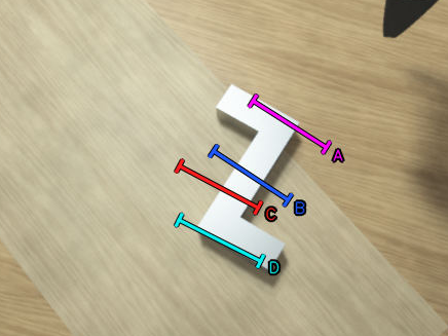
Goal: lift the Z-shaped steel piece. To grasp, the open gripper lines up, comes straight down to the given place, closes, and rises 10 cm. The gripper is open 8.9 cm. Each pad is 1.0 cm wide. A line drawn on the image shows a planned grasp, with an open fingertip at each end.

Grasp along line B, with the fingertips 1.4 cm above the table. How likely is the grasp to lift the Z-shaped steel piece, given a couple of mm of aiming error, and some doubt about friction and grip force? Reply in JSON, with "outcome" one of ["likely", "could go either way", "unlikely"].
{"outcome": "likely"}
